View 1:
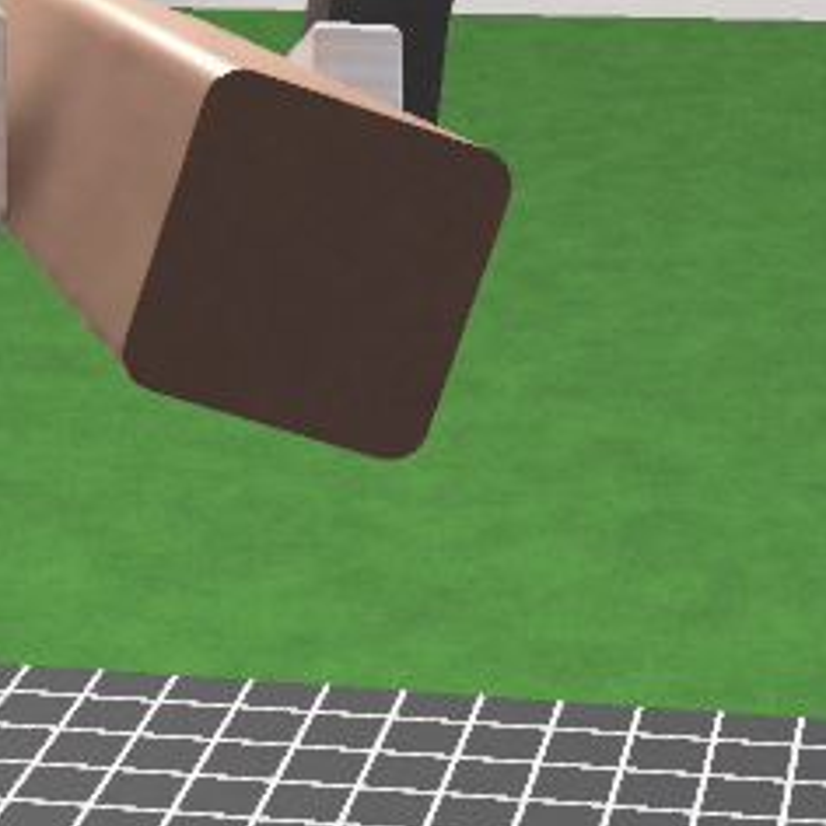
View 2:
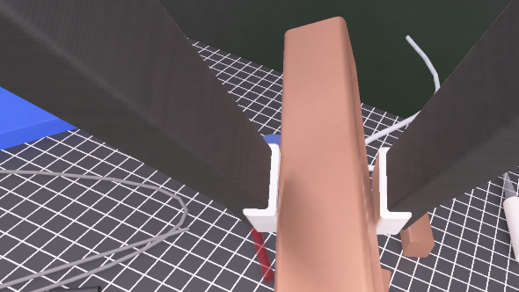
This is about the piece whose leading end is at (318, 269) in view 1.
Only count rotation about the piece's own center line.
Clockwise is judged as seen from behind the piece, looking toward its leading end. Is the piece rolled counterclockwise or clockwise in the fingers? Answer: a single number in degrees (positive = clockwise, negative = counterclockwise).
-16
